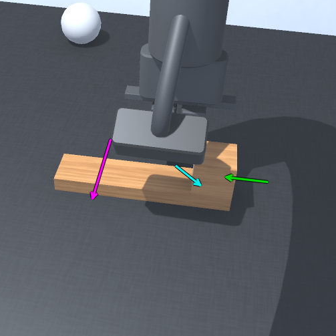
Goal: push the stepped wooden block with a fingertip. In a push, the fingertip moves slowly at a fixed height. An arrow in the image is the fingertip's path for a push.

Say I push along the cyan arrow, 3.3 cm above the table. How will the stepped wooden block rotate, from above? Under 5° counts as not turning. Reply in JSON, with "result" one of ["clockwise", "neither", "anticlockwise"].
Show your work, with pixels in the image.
The push goes from [176, 166] to [200, 185].
In the image, it goes mostly right.
The center of mass is at [167, 177]. Projected to the push's height, it's at [169, 161].
The push's line passes through the center of mass.
Pushing right, through the center of mass, slides it with almost no turn.
Answer: {"result": "neither"}
